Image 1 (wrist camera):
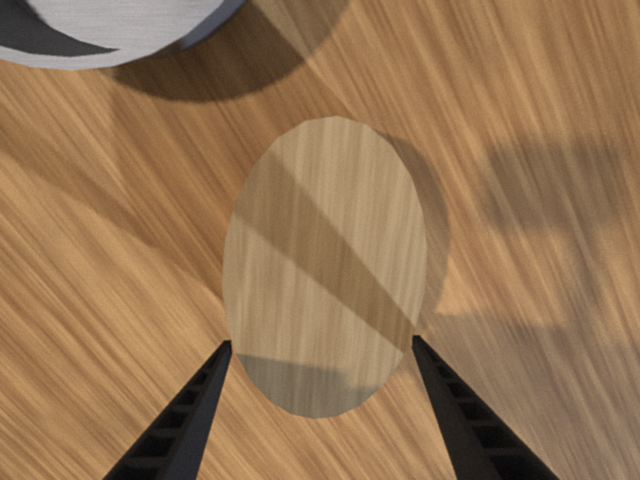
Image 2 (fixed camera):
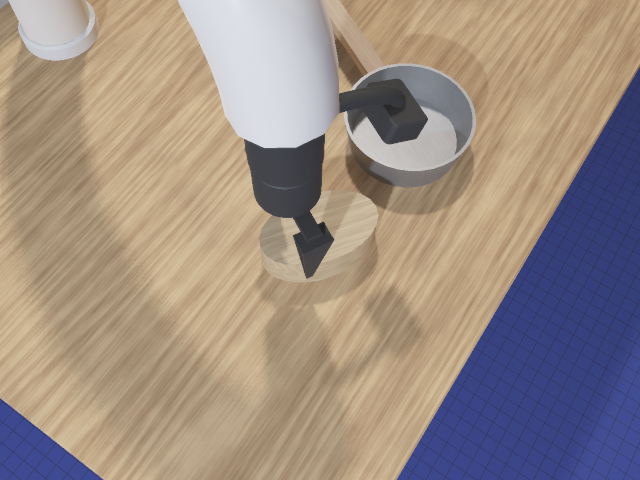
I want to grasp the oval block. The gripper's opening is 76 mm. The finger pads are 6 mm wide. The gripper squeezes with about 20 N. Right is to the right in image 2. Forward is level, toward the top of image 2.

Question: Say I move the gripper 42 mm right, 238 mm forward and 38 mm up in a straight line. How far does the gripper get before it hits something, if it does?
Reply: About 6 mm
